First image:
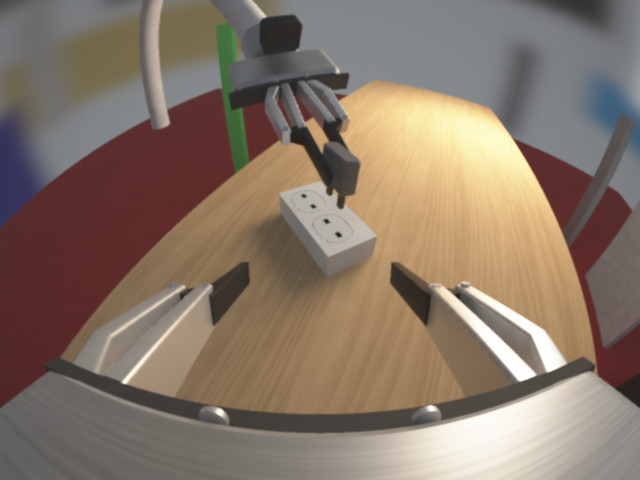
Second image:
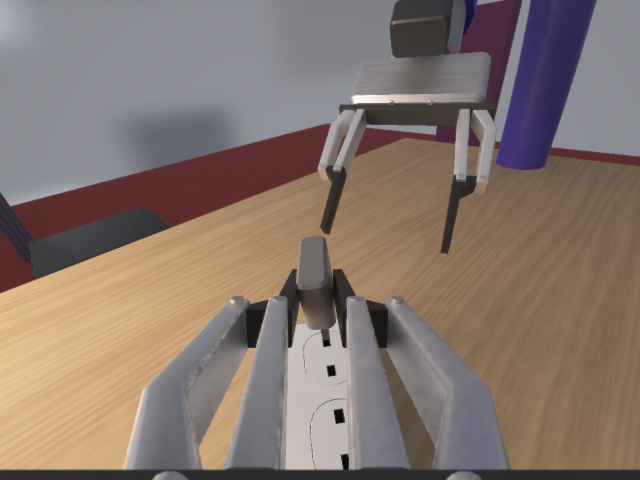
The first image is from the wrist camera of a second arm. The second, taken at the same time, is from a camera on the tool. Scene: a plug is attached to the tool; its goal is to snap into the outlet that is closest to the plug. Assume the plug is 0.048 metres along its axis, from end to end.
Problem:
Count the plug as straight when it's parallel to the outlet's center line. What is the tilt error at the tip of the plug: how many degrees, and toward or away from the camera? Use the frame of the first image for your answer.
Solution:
4° toward the camera

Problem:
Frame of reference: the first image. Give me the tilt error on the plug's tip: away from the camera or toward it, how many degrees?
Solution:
Toward the camera, 4°

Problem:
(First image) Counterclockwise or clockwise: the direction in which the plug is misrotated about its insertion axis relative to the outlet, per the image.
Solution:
clockwise

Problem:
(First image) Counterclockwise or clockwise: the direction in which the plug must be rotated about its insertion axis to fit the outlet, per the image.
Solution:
counterclockwise

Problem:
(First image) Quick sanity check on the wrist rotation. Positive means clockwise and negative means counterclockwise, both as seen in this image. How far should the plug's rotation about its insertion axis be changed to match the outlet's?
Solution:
-7°

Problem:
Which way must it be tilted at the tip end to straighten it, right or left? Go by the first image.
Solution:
right

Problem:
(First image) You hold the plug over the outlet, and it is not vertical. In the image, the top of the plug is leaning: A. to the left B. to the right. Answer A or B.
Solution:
B

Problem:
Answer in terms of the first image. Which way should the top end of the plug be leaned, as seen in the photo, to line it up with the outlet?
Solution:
Left
